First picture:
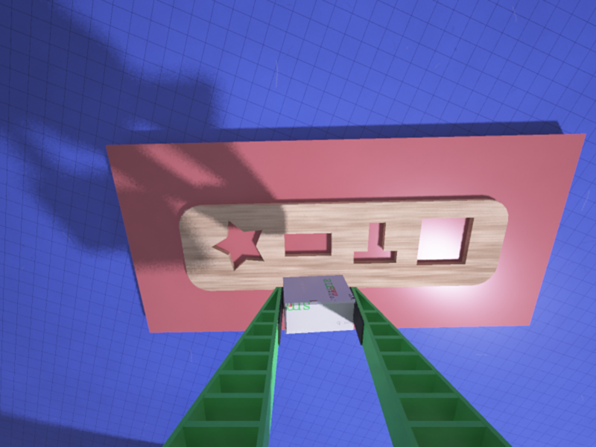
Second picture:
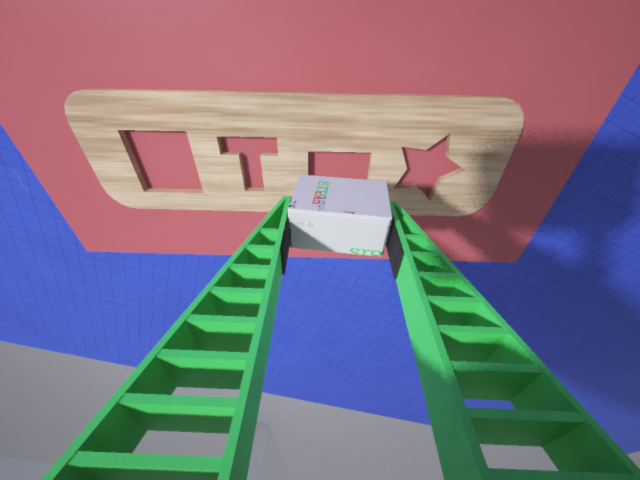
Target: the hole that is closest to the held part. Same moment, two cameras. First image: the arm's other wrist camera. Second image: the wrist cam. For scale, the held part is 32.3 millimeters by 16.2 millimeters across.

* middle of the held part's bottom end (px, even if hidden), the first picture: [312, 288]
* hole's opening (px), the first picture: [308, 245]
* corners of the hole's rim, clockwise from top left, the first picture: [283, 233], [332, 232], [331, 255], [284, 256]
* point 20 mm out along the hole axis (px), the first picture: [309, 257]
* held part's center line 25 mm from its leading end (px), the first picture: [320, 317]
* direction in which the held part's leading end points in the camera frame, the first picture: [-0.08, -0.29, 0.95]
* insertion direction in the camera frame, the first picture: [0.00, -0.31, 0.95]
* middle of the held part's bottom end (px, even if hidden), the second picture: [341, 195]
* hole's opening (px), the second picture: [338, 167]
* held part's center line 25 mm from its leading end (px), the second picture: [337, 234]
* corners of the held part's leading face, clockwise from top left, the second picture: [302, 175], [383, 182], [377, 214], [303, 207]
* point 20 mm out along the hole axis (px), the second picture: [340, 184]
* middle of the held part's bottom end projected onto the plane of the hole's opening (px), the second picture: [338, 153]
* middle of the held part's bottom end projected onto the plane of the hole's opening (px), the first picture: [309, 254]
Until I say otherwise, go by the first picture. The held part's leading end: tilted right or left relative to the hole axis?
left
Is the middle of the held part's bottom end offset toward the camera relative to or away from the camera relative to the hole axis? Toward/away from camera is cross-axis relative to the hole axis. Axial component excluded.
away
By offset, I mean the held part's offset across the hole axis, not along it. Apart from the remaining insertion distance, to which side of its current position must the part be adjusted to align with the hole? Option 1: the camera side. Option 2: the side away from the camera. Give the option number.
1
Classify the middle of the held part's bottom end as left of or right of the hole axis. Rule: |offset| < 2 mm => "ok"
ok
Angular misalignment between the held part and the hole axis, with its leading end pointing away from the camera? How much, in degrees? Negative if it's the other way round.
0
